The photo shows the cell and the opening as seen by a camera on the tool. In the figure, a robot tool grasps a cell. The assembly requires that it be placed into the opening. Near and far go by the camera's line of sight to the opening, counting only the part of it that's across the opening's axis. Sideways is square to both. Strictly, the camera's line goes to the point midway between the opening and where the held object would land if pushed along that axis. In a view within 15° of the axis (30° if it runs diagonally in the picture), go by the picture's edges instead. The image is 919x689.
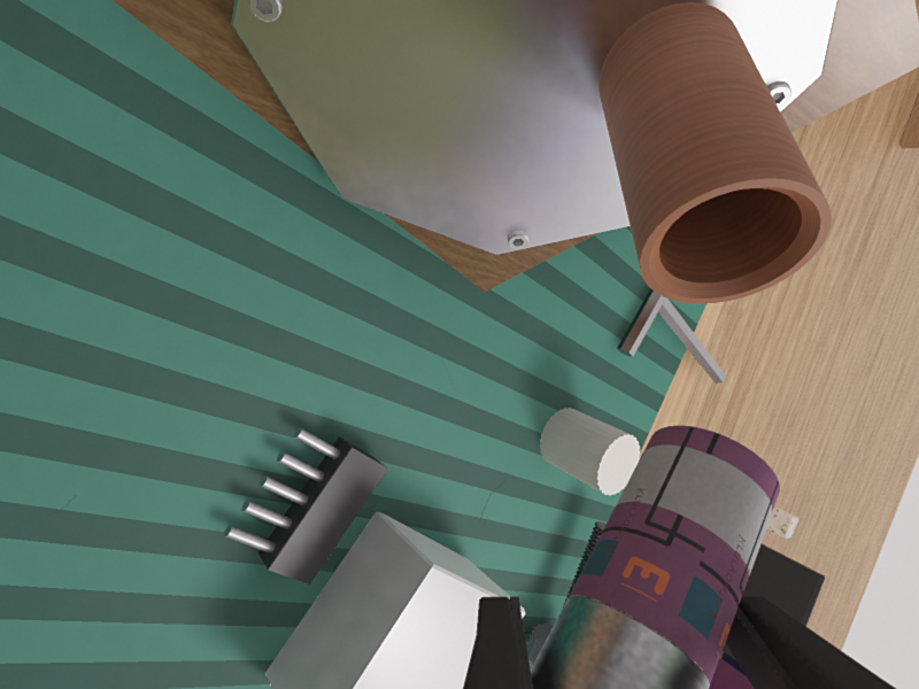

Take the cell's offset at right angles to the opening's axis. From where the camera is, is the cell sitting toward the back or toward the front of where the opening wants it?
back

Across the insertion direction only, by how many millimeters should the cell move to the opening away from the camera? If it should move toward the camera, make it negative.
-18.2 mm

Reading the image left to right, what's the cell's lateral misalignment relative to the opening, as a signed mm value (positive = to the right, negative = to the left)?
-12.4 mm

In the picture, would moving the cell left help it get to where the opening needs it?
No

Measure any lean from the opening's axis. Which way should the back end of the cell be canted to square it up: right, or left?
It should be canted right.
